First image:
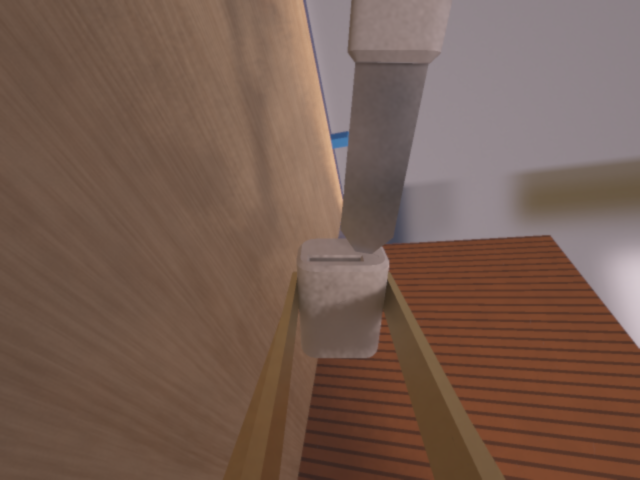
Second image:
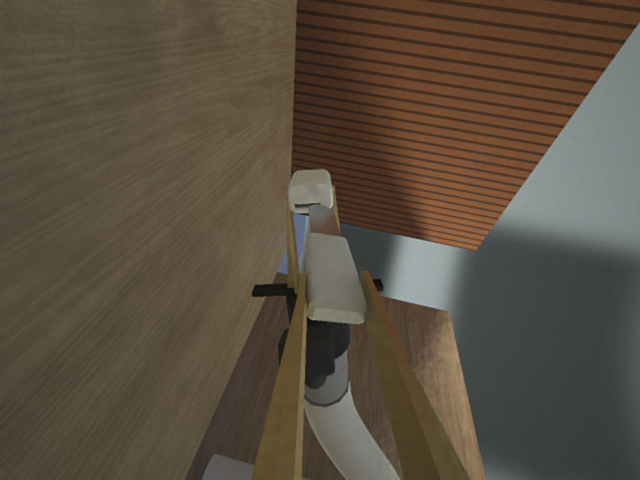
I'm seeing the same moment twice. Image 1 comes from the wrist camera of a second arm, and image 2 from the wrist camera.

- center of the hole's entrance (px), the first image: (335, 258)
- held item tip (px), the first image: (363, 252)
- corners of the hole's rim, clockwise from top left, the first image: (309, 256), (360, 255), (361, 260), (309, 260)
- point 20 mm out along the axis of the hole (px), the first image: (336, 205)
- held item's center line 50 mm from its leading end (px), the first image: (387, 89)
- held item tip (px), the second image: (320, 205)
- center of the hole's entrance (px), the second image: (307, 205)
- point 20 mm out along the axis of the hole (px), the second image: (305, 215)
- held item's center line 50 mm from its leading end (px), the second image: (325, 236)
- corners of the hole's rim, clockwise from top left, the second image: (294, 204), (319, 203), (319, 207), (294, 208)
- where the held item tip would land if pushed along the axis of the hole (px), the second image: (320, 204)
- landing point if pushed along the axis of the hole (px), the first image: (363, 257)
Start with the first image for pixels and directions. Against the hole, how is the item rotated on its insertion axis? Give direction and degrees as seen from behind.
Clockwise 14°
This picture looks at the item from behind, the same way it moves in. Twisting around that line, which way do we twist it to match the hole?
Counterclockwise.
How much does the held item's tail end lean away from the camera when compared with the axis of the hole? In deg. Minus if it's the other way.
-1
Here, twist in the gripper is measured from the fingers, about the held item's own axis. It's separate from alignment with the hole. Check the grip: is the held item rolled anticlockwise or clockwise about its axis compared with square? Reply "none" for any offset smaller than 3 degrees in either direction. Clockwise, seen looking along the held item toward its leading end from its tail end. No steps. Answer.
clockwise
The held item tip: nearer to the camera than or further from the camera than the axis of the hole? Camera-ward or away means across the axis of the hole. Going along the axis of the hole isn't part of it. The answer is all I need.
further
